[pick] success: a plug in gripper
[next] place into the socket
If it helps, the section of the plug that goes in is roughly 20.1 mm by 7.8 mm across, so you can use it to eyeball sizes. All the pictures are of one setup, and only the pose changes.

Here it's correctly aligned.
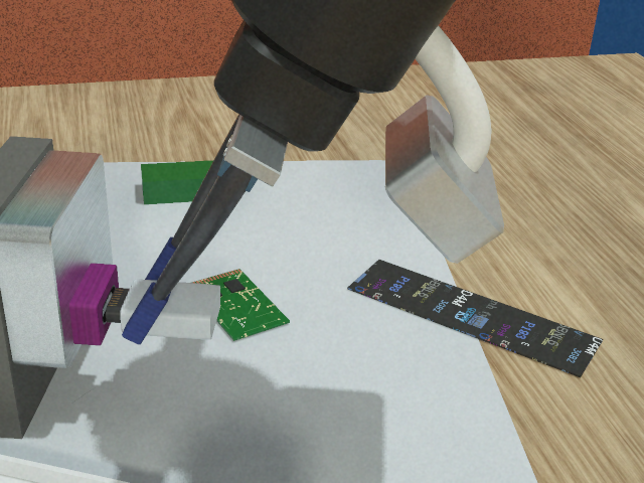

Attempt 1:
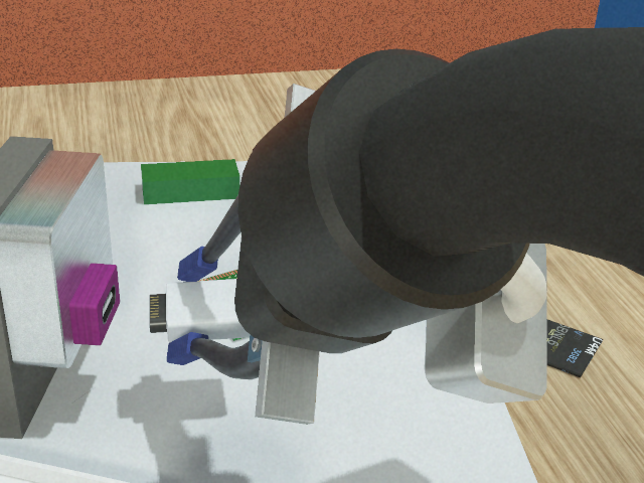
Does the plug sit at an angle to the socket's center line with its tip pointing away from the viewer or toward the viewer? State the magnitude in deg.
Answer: 9 degrees toward
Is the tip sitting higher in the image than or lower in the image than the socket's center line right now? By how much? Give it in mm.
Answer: 2.7 mm lower
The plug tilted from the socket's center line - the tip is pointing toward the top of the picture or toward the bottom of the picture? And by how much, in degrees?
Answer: 8 degrees down
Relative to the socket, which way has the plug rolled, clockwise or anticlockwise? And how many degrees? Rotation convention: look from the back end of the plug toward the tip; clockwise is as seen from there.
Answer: 10 degrees anticlockwise
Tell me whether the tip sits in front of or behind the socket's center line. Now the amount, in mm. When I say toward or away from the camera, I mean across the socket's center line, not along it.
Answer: 0.1 mm in front
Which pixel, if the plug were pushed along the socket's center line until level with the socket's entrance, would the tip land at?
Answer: (108, 310)
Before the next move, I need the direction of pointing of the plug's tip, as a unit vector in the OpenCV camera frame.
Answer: [-0.99, 0.05, -0.14]

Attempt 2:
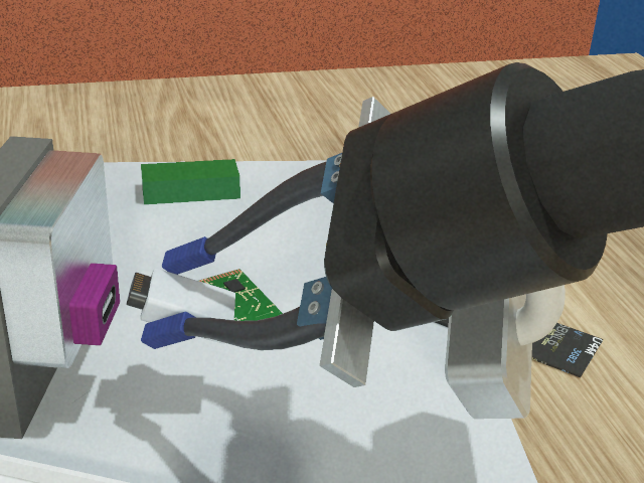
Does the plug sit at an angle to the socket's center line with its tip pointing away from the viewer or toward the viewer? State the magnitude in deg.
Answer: 16 degrees toward
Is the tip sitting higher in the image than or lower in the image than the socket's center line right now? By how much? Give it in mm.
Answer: 7.7 mm higher
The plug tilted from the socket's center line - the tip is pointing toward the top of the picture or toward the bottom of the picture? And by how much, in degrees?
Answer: 13 degrees up
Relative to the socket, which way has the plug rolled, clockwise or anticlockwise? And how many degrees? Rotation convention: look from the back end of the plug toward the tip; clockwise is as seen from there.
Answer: 2 degrees clockwise
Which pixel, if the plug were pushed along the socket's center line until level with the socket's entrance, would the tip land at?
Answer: (110, 286)
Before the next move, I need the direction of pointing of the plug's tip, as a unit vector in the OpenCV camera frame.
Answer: [-0.92, -0.30, -0.23]

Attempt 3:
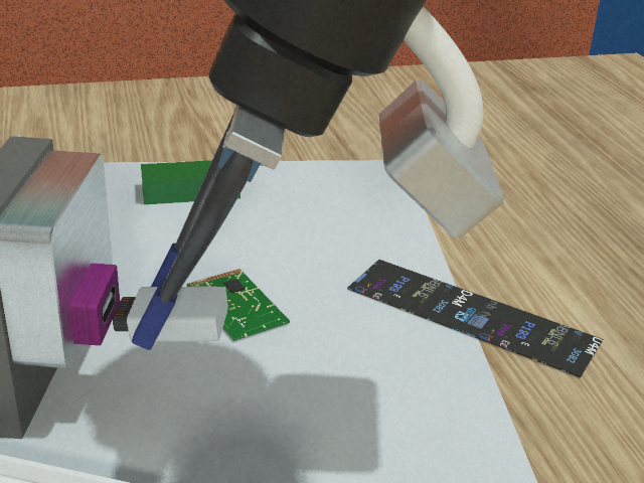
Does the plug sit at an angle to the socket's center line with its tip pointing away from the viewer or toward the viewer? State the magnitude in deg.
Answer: 3 degrees away
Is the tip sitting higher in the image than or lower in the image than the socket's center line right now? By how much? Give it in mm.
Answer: 3.8 mm lower
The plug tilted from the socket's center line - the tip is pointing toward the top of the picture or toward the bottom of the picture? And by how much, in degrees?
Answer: 4 degrees down
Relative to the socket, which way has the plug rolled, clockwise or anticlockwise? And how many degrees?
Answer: 0 degrees
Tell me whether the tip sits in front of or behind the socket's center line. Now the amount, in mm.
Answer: 2.6 mm behind
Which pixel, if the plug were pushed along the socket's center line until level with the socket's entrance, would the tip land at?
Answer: (109, 313)
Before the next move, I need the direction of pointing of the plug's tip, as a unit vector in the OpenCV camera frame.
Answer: [-1.00, 0.01, 0.08]

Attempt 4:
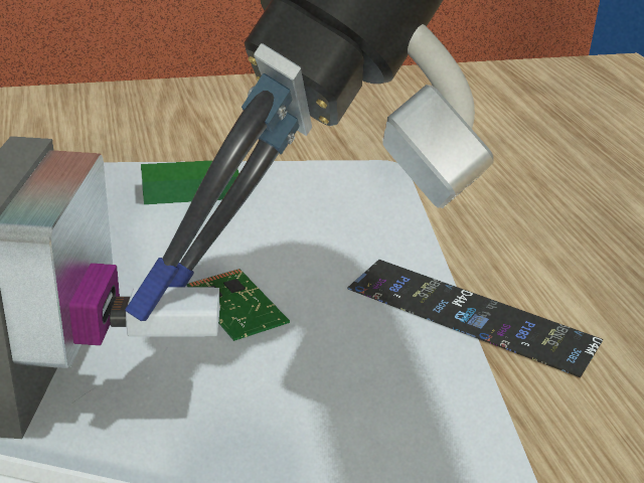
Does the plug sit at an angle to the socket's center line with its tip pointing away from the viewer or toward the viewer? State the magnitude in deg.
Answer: 5 degrees toward
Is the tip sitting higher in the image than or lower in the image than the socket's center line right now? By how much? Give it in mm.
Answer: 3.0 mm lower
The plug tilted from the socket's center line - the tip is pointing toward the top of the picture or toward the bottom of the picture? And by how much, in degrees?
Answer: 4 degrees down
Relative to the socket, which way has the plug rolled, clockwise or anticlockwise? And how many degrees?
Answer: 9 degrees clockwise
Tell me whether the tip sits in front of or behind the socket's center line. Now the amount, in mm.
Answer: 2.2 mm behind
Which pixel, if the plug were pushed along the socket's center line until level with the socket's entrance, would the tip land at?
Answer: (109, 311)
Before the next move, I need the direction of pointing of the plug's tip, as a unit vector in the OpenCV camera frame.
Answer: [-1.00, 0.00, -0.07]

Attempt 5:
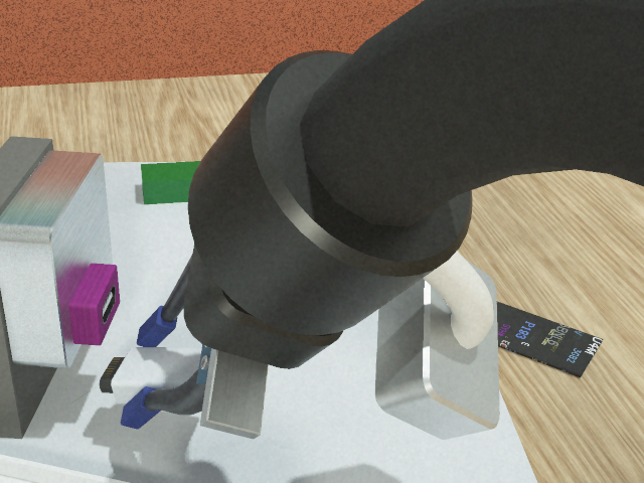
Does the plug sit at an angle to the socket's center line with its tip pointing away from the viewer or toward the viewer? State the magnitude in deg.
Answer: 11 degrees away
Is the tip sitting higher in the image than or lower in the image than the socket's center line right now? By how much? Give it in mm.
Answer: 30.5 mm lower
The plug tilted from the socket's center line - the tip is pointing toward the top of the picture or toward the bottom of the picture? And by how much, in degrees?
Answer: 4 degrees down
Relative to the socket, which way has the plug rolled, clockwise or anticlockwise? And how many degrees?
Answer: 1 degree clockwise
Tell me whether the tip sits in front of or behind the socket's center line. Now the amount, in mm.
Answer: 4.9 mm behind
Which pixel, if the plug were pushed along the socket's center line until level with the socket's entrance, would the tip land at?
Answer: (104, 374)
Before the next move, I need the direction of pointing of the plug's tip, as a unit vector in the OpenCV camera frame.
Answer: [-0.98, 0.02, 0.21]
